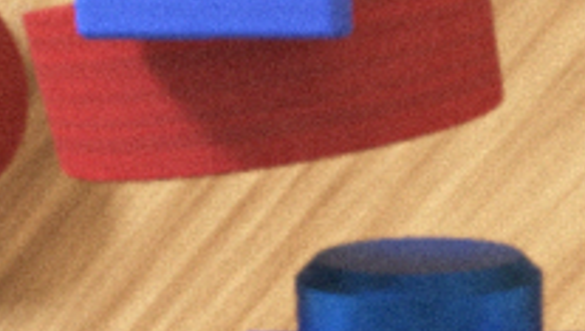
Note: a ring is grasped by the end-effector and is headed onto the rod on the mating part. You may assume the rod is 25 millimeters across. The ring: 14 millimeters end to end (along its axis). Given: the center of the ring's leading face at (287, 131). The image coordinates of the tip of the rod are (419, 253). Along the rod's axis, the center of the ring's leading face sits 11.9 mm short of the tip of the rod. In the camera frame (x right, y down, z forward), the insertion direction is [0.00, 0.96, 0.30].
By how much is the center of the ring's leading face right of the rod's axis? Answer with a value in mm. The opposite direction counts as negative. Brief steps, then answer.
Leading end at (287, 131), rod at (419, 253)
Gap along the axis ≈ 11.9 mm
Pushed straight on, it lands at (294, 250)
Its miss has a component of 124.9 px left
Scale that way ≈ 10.0 px/mm
Offset = 124.9 / 10.0 = 12.5 mm
Answer: -12.5
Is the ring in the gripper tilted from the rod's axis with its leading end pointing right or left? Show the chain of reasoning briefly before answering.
Leading end at (287, 131)
10 mm back along its center line: (267, 27)
If it were straight, that would be at (282, 25)
The difference has a component of 14.9 px left
At about 10.53 px/mm, that's 14.9 / 10.53 = 1.4 mm
Its back end leans asin(1.4 / 10) = 8° that way, so its leading end points right
Answer: right
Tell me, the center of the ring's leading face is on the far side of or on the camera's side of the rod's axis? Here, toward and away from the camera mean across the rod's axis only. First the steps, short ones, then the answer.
Leading end at (287, 131), rod at (419, 253)
Gap along the axis ≈ 11.9 mm
Pushed straight on, it lands at (294, 250)
Its miss has a component of 6.0 px away from the camera
Scale that way ≈ 1.75 px/mm
Offset = 6.0 / 1.75 = 3.4 mm
Answer: far side
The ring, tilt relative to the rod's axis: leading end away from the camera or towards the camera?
away
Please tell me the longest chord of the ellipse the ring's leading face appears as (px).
447
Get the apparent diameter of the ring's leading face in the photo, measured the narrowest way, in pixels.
61
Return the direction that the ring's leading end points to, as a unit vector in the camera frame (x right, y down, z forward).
[0.13, 0.92, 0.36]
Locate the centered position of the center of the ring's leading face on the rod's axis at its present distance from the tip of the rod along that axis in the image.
(416, 132)
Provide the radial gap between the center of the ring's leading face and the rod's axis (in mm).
12.9
